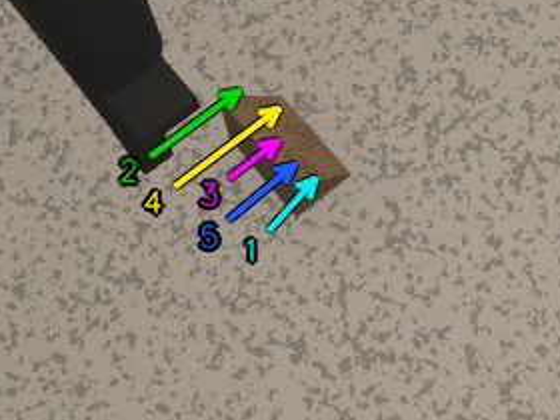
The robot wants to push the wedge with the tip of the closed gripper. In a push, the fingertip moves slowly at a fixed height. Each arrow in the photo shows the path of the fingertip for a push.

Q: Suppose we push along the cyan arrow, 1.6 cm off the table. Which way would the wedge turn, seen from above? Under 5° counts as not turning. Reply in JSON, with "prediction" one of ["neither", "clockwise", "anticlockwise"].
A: {"prediction": "anticlockwise"}
